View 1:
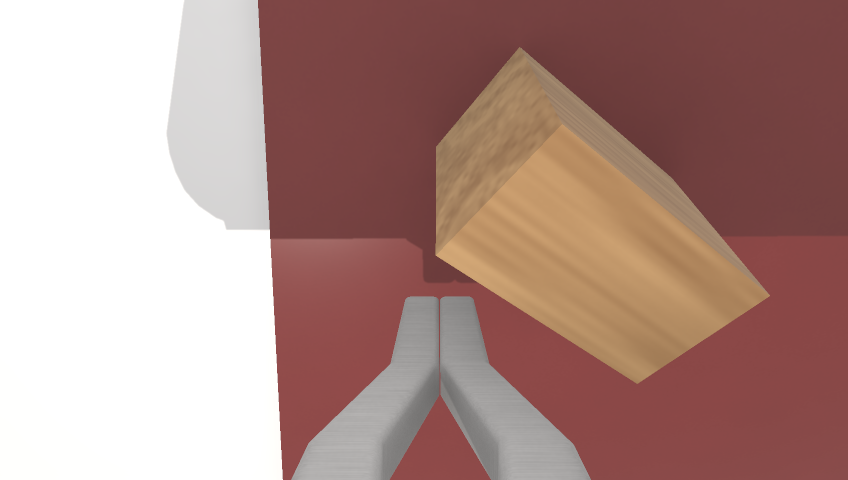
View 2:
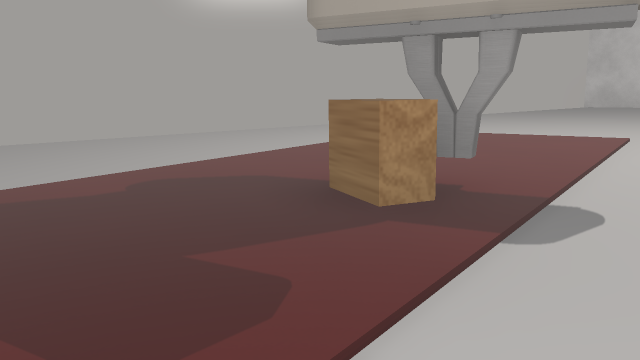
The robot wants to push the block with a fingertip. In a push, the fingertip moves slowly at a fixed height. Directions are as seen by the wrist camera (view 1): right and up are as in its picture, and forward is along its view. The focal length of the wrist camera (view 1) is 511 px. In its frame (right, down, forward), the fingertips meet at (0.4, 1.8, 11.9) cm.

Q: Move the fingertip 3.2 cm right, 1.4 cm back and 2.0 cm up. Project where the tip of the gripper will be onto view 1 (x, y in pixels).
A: (599, 228)

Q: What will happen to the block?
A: It slides, and turns counterclockwise by about 40° (seen from above).
